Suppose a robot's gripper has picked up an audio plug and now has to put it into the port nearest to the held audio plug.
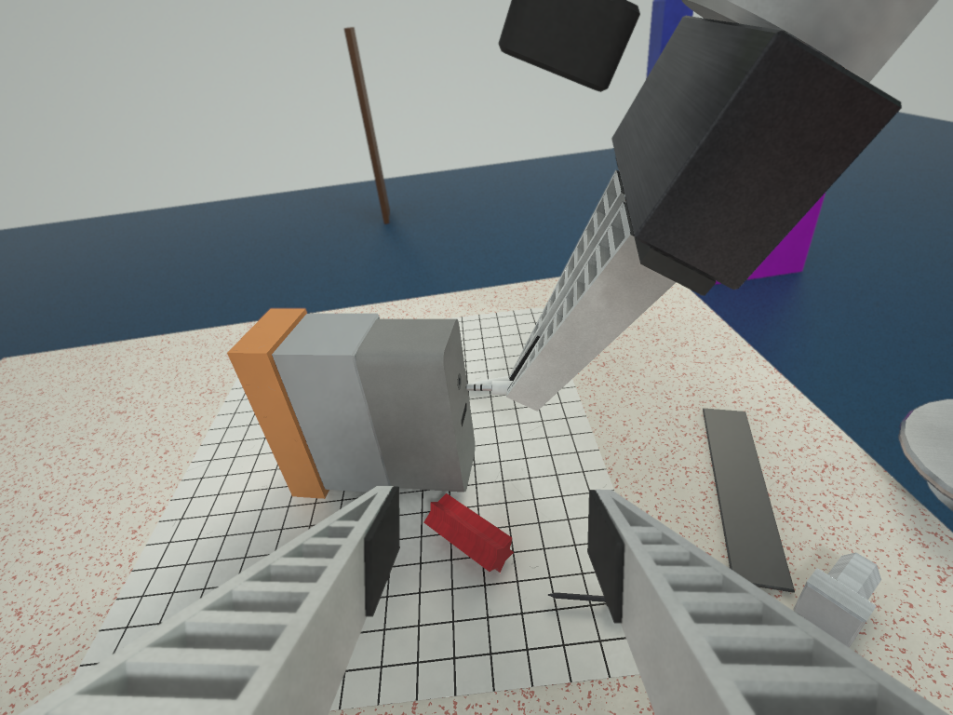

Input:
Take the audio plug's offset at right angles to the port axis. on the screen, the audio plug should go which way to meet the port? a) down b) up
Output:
b
